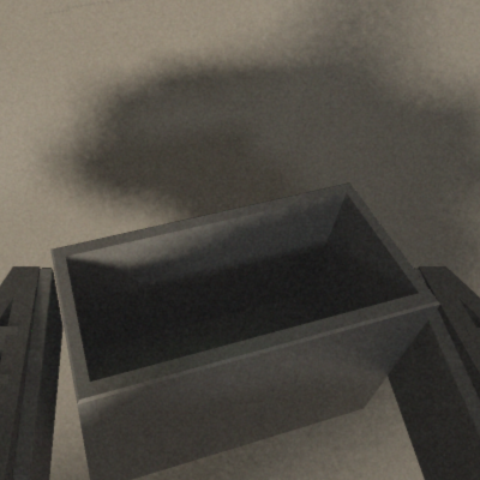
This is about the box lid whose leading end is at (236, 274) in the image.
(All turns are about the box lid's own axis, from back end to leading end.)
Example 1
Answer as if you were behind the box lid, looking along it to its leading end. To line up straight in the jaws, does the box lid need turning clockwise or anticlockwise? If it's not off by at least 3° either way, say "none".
anticlockwise
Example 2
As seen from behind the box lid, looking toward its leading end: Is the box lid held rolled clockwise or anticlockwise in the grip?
clockwise
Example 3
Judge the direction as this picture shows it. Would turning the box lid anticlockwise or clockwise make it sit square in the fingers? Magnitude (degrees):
clockwise, 15°
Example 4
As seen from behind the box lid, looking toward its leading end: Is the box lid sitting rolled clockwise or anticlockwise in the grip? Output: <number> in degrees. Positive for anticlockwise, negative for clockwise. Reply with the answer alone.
-15
